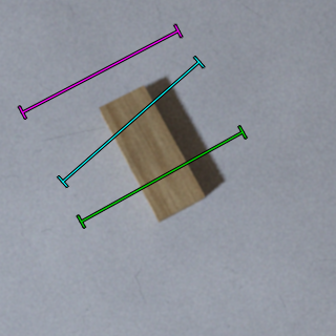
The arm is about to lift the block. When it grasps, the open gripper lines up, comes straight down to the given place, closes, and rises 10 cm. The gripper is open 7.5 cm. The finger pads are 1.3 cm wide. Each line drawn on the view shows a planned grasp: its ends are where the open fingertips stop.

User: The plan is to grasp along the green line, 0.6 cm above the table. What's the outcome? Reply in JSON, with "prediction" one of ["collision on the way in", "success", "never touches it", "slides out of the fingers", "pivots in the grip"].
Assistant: {"prediction": "success"}
